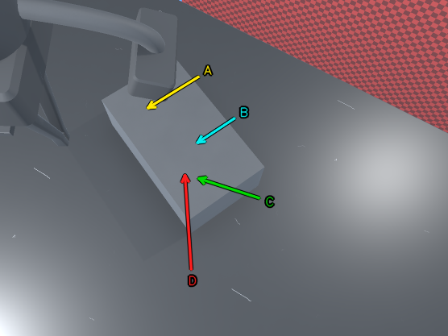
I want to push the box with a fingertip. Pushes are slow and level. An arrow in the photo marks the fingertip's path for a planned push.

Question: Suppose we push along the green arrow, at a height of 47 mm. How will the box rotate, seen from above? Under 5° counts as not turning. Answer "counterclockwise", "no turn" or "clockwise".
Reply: clockwise
